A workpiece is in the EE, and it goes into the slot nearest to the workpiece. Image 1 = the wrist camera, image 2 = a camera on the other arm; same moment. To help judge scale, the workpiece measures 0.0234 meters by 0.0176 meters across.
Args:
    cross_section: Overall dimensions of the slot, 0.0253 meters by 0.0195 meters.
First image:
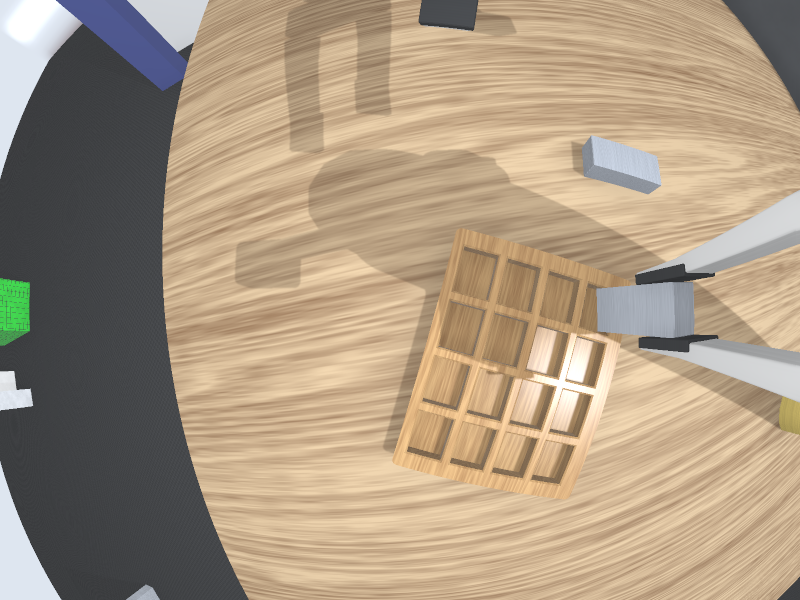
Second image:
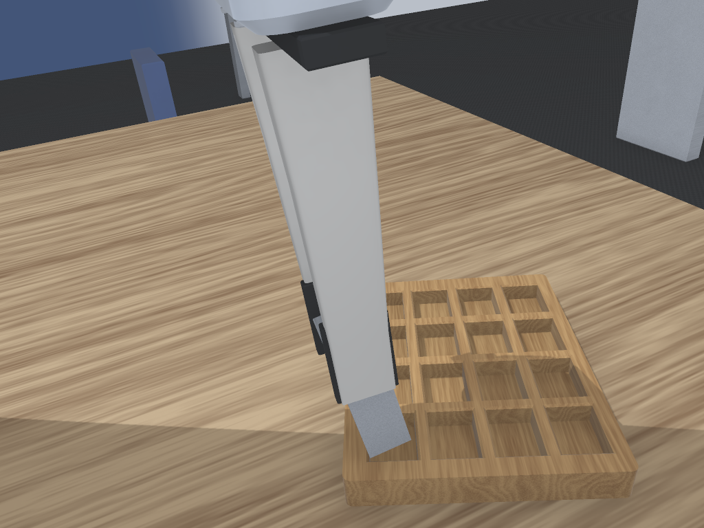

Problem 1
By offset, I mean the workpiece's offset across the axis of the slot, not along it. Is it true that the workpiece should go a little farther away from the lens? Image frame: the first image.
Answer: No
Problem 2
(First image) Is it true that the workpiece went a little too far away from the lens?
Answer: Yes
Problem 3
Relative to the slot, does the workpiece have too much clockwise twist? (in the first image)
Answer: No.
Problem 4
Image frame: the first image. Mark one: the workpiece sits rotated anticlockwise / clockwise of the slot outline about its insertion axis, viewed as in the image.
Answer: anticlockwise
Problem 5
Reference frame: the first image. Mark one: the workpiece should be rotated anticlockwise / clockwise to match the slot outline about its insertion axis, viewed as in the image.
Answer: clockwise
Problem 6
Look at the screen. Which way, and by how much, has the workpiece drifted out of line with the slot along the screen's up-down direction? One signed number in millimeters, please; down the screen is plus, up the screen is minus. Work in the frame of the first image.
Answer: +1.0 mm
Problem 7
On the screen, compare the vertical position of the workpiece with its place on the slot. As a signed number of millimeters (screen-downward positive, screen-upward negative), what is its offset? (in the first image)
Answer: +1.0 mm
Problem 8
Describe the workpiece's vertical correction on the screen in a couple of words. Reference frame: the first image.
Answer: Move it up
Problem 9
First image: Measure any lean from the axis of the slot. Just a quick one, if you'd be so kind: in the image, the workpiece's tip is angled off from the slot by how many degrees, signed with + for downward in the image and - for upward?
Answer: -5°
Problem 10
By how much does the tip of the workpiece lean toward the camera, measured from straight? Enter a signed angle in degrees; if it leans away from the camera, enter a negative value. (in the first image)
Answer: 11°
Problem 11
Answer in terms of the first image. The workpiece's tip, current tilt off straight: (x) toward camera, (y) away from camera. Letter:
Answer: x
